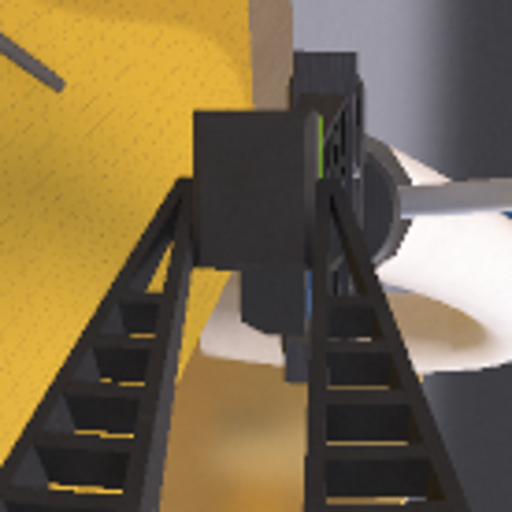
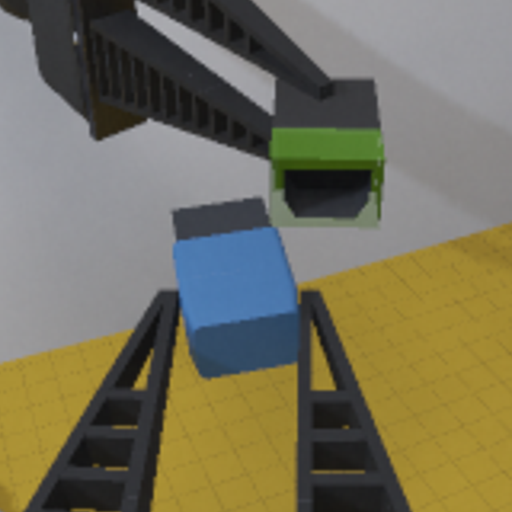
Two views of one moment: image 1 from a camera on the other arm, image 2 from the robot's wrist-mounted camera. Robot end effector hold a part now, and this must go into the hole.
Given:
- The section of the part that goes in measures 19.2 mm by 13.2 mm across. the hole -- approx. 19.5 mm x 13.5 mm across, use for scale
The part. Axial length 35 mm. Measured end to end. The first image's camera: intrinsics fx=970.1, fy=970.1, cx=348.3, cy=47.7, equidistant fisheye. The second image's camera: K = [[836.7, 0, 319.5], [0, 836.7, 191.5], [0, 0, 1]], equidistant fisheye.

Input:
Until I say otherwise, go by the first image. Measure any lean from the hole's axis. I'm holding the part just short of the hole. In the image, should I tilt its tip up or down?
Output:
Up
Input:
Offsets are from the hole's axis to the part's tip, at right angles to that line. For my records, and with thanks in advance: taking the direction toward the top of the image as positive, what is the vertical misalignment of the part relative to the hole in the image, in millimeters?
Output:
-22.8 mm
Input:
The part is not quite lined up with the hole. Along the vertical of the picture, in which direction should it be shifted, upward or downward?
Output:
Upward
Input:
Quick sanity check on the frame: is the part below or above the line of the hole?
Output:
Below
